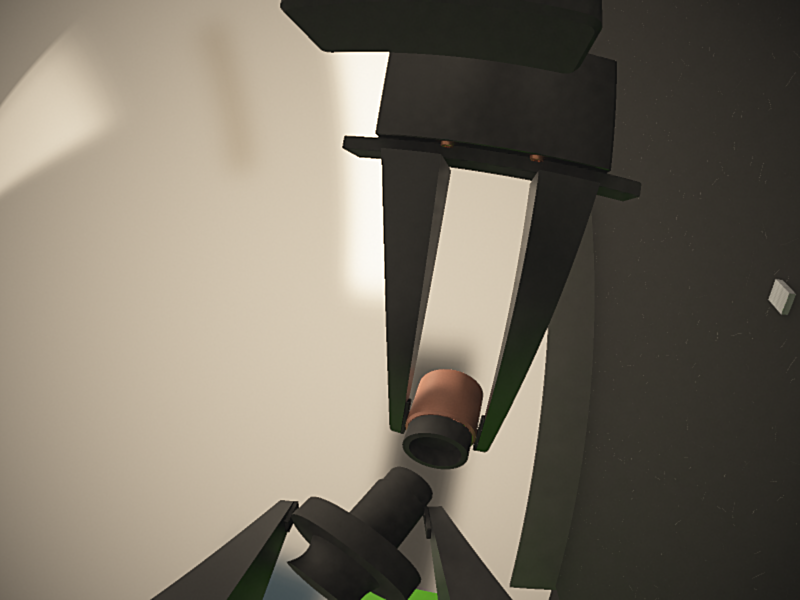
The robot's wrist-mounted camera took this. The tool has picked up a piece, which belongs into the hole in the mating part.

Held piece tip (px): (412, 483)
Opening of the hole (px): (434, 452)
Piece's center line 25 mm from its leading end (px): (375, 528)
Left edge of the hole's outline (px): (408, 445)
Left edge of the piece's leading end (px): (392, 470)
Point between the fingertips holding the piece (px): (360, 510)
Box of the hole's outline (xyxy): [408, 437, 461, 466]
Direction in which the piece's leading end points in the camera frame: [0.57, -0.43, 0.70]
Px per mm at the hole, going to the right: 2.3
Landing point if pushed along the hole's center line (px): (423, 447)
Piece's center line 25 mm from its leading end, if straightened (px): (393, 538)
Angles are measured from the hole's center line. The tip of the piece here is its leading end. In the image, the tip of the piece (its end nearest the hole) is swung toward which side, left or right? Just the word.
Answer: right
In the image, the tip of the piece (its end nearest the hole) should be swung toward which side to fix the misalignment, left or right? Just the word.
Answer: left
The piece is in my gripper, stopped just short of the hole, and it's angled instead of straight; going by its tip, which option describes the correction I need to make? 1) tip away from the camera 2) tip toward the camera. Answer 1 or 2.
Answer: 2
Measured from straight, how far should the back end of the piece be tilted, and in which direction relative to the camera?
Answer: 2.3°, away from the camera
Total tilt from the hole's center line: 18.4 degrees
